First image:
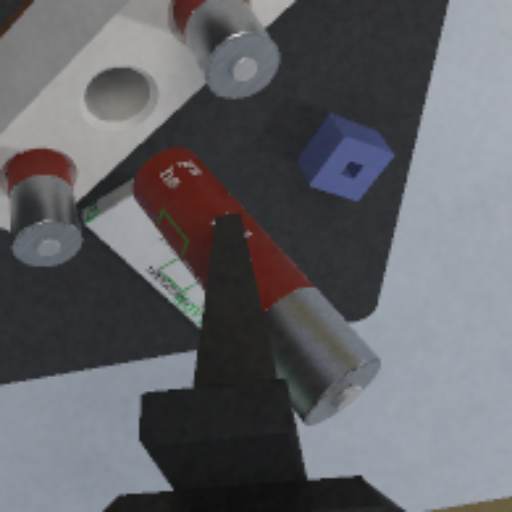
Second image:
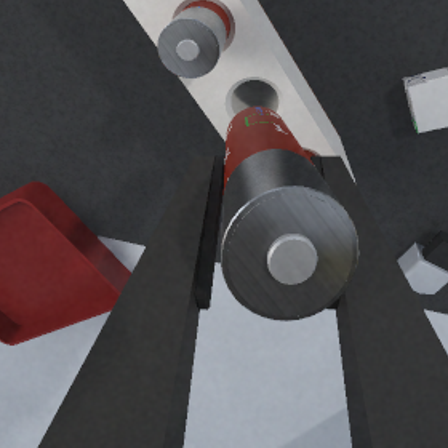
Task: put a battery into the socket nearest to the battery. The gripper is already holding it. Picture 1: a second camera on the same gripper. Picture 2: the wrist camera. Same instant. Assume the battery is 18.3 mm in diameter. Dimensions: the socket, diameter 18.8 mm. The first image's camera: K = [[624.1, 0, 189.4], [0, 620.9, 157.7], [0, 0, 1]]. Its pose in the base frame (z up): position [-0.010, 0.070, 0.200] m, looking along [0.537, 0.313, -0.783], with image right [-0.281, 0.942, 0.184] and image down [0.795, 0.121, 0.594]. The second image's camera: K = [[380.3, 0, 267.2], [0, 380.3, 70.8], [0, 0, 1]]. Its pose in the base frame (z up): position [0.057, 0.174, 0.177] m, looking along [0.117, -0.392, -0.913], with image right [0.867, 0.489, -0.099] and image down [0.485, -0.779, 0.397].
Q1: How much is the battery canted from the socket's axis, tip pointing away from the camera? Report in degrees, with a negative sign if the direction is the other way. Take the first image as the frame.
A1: -5
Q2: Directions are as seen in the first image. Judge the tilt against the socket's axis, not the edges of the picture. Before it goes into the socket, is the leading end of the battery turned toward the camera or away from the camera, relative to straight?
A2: toward
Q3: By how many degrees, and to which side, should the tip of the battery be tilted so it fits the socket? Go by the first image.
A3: 16° to the right
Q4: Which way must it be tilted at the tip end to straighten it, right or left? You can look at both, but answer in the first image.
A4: right
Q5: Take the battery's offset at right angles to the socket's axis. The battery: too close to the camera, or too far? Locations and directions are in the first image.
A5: Too far
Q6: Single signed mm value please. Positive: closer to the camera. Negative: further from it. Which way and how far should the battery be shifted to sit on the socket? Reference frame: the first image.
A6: 1.7
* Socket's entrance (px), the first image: (118, 99)
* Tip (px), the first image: (164, 176)
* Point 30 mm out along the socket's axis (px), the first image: (140, 170)
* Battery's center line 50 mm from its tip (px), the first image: (292, 331)
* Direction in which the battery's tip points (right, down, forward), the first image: [-0.53, -0.60, 0.60]
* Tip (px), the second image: (256, 136)
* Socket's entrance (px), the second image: (254, 104)
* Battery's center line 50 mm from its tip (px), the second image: (277, 207)
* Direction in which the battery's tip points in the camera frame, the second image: [-0.10, -0.07, 0.99]
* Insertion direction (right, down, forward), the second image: [0.00, -0.34, 0.94]
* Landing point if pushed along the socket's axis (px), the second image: (259, 92)
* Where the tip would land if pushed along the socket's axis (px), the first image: (137, 98)
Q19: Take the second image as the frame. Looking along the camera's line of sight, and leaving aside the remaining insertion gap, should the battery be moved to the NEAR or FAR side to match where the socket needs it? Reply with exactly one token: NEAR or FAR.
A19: FAR
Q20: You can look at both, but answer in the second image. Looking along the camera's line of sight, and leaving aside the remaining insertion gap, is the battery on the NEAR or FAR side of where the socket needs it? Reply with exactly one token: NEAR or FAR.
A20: NEAR
